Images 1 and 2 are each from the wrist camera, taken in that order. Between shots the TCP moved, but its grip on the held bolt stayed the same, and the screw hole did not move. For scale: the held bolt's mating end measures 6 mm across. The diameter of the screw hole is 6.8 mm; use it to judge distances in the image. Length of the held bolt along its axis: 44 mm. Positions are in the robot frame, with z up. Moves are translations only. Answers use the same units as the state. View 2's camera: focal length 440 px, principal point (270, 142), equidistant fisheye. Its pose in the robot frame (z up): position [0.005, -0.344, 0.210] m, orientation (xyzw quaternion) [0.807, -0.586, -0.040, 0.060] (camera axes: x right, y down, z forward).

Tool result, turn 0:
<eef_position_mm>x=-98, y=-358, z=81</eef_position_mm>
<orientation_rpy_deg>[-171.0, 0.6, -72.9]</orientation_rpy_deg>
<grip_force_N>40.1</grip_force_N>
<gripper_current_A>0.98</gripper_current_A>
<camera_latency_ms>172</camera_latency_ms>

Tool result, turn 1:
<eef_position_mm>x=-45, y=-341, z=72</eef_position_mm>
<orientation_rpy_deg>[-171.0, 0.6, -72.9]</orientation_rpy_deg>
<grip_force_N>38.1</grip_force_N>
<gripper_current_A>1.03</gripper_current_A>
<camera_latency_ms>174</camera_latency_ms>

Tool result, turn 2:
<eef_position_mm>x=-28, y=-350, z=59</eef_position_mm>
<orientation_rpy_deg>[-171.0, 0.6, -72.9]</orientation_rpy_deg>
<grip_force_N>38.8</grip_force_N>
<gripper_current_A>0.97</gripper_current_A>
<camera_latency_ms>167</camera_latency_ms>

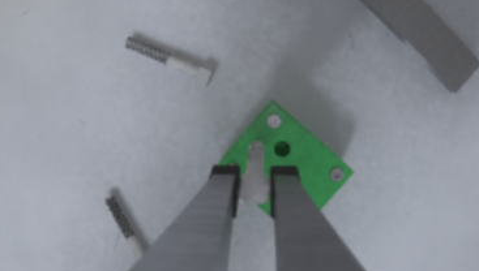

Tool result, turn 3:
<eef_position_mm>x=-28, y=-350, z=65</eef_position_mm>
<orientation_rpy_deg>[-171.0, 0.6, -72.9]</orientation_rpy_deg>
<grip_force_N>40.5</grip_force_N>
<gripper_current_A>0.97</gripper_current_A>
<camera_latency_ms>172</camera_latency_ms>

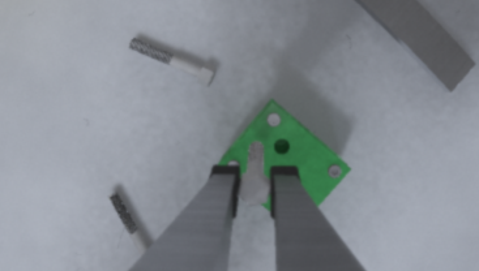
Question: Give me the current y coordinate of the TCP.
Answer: -350
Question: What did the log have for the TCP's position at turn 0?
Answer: x=-98, y=-358, z=81
